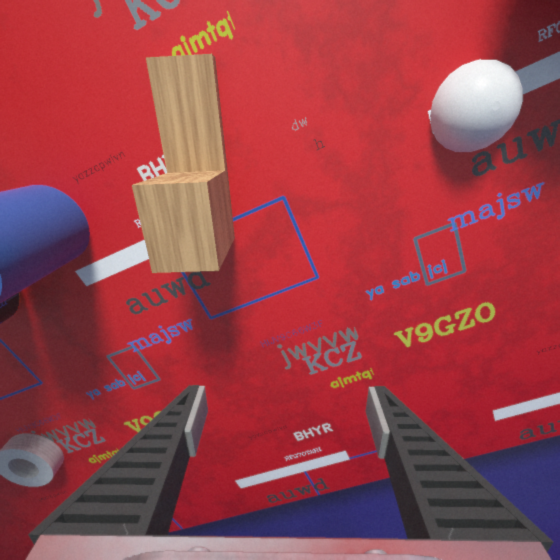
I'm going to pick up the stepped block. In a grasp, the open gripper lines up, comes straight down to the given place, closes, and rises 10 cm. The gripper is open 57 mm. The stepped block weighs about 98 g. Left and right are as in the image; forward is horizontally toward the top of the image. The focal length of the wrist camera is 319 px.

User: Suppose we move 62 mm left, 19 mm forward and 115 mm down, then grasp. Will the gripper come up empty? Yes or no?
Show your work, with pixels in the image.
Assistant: Open fingertips: [149, 243] and [234, 243]
Their height above the table: 40 mm
Way in: clear.
The fingers overlap it by 26 mm from their tips.
Width at the pads: 40 mm
Once gripped, the pads press on it head-on.
Weight: about 98 g
Center of mass: [192, 200], 26 mm horizontally from the middle of where it's gripped
The pads can hold that.
Answer: No

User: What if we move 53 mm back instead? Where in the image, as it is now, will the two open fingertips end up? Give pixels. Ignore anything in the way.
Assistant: [218, 490] and [352, 492]

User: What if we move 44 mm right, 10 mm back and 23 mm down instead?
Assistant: [321, 375] and [453, 376]

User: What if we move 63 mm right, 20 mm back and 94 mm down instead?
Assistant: [339, 313] and [427, 313]

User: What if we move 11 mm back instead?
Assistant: [209, 419] and [363, 420]

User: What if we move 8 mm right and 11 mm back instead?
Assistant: [230, 420] and [384, 421]

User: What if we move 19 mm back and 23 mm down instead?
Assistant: [222, 389] and [349, 390]

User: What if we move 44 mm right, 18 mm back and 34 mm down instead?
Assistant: [319, 373] and [439, 373]

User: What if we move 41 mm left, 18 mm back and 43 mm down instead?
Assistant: [148, 360] and [260, 360]
